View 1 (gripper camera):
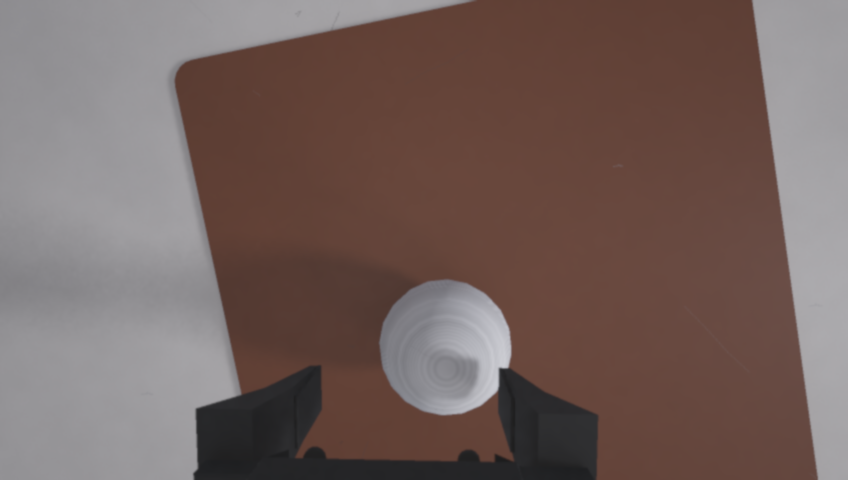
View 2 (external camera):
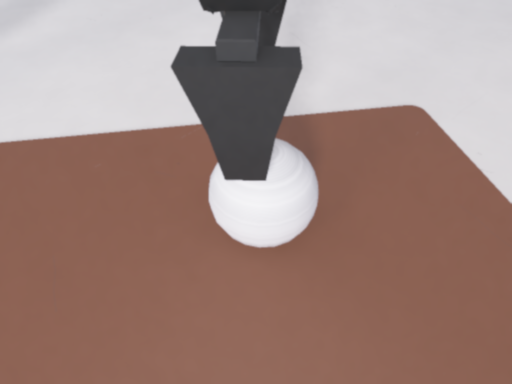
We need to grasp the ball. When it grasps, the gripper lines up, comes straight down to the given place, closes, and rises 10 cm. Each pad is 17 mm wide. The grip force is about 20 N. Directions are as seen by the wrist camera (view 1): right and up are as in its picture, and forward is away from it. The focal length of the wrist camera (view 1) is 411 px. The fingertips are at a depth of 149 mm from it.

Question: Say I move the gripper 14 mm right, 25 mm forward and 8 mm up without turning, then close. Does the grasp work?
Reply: Yes

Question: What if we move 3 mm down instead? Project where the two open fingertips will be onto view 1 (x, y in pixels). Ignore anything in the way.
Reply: [321, 394] and [498, 396]

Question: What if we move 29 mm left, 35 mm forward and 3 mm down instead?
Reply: [276, 366] and [418, 368]

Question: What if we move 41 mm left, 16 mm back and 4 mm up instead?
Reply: [183, 391] and [379, 394]

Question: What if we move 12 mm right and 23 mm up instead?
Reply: [355, 324] and [532, 326]

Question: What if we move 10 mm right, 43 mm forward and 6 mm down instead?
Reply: [365, 366] and [502, 368]

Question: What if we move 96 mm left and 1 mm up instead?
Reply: [59, 383] and [232, 385]

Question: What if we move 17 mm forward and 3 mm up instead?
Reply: [332, 366] and [490, 368]

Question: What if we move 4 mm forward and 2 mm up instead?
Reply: [324, 377] and [496, 379]
